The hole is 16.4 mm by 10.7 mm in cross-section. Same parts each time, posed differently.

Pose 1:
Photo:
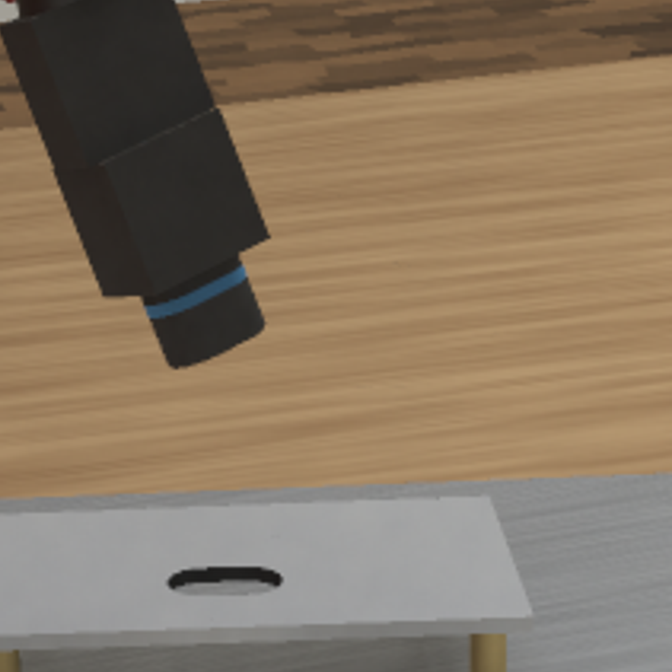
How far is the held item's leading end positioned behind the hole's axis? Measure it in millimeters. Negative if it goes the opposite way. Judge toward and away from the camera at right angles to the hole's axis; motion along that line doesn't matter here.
8.7
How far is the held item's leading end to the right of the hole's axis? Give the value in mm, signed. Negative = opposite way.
0.0
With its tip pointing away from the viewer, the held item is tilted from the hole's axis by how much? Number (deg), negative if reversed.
-7
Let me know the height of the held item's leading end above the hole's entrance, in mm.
32.2 mm

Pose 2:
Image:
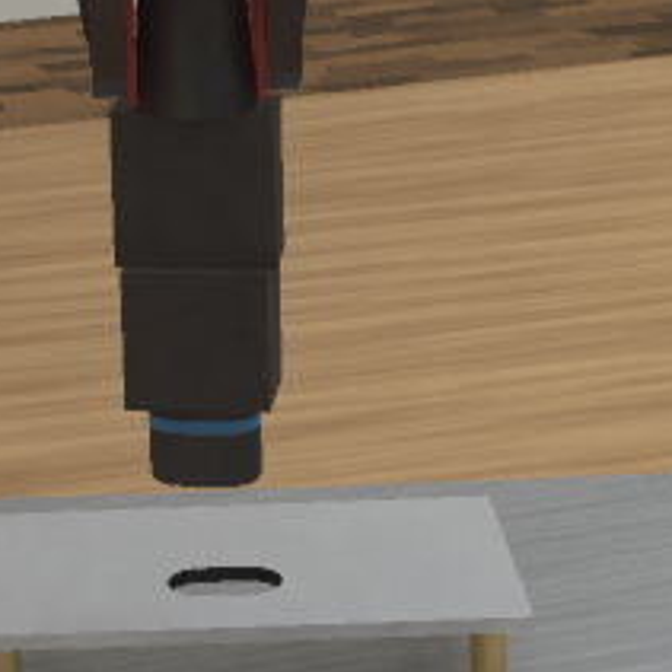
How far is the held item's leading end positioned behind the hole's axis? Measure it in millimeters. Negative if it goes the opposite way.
-0.3
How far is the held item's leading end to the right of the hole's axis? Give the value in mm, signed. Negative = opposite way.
-2.1
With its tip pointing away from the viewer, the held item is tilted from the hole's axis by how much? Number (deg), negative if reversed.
0
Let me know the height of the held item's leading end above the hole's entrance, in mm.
16.2 mm

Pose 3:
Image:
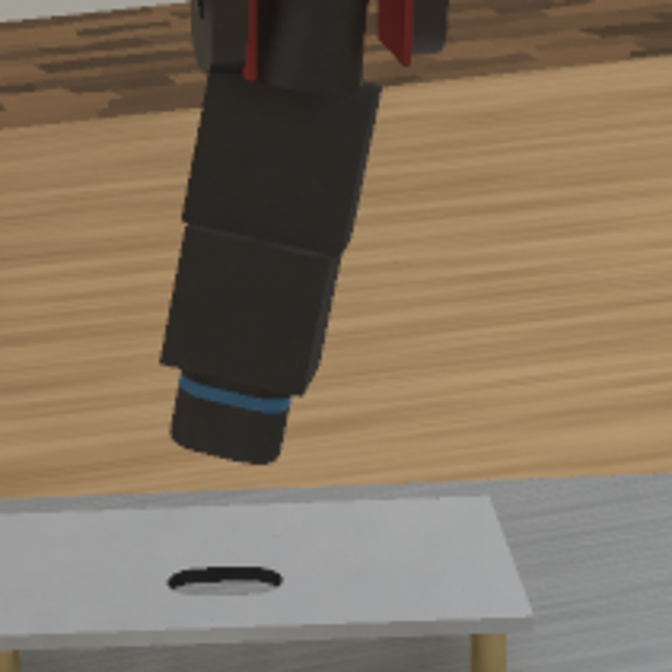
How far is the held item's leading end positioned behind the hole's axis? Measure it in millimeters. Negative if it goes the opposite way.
-3.0
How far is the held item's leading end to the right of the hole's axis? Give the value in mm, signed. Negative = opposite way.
0.4
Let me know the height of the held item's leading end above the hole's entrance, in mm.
21.4 mm

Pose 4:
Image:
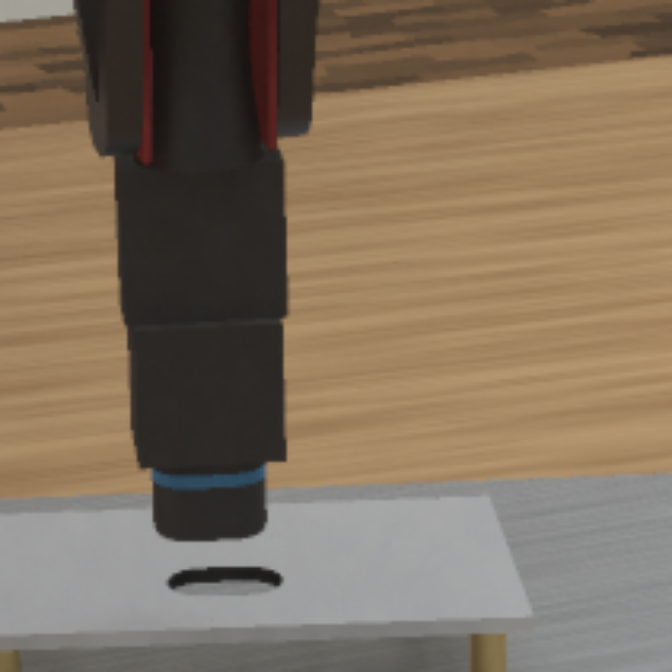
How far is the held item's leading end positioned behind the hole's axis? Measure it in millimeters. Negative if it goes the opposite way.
-5.9
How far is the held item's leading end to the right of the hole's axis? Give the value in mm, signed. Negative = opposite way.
-1.8
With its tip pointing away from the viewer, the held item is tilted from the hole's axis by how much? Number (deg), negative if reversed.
0
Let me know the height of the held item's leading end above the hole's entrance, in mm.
10.4 mm

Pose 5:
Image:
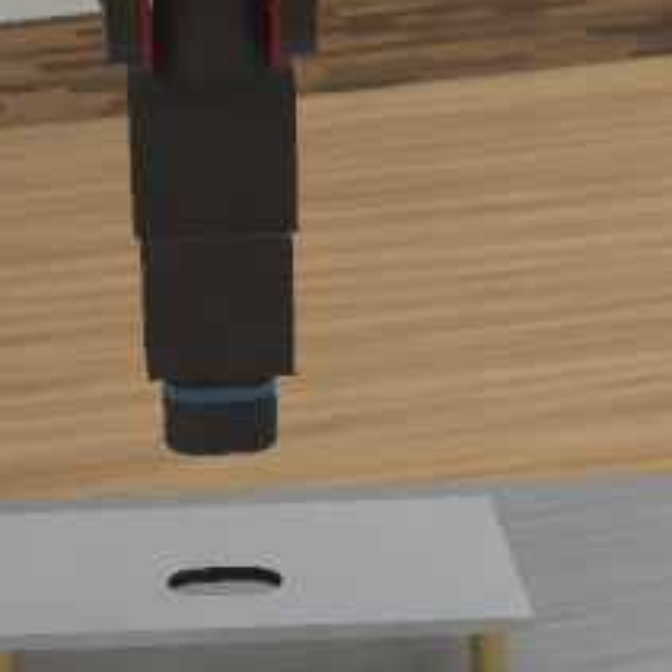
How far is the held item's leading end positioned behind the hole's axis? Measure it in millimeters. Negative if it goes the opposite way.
0.0
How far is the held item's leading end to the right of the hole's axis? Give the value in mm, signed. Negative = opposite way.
0.0
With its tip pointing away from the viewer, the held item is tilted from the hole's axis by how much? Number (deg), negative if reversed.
0
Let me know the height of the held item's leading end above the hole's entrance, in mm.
20.9 mm

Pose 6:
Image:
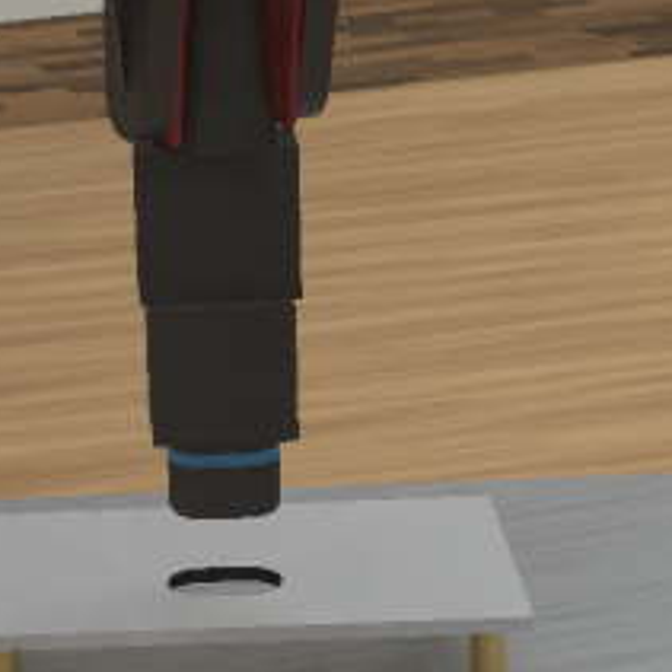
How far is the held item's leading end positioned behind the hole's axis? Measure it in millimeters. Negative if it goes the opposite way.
2.7
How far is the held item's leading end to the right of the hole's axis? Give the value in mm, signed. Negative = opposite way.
0.3
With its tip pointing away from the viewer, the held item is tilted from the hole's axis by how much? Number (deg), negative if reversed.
0
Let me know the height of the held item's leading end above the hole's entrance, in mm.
10.3 mm

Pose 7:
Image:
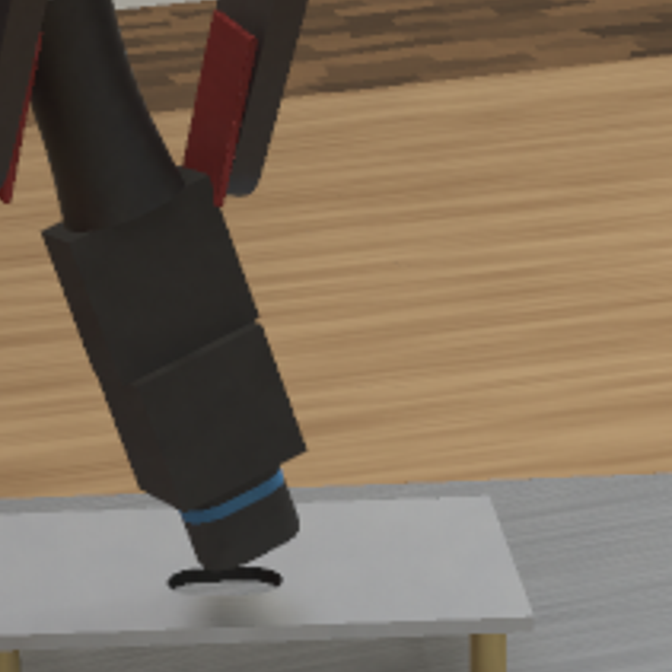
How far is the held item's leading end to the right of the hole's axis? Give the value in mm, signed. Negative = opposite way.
3.8
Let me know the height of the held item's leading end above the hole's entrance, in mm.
5.2 mm

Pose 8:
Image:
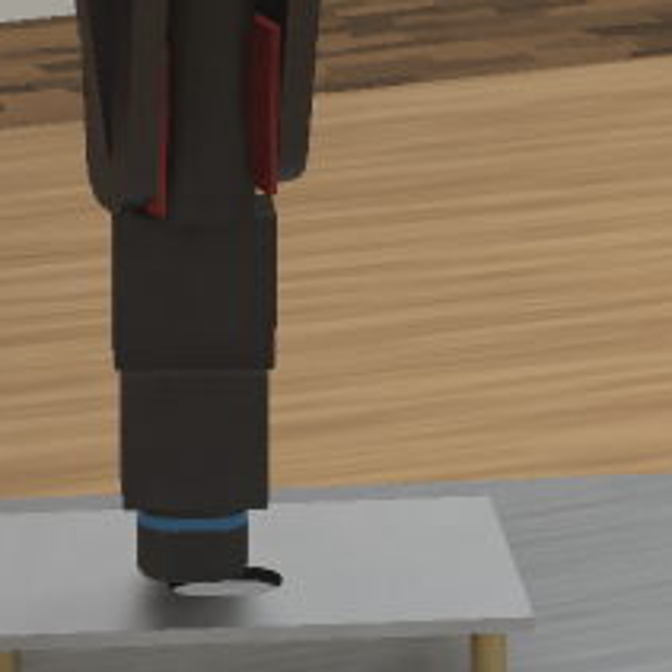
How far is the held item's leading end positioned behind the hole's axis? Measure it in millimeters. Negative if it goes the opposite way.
1.6
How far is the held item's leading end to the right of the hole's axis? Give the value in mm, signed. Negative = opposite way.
-4.5
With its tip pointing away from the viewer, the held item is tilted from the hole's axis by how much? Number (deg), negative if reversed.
1
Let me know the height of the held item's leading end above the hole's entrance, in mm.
1.3 mm
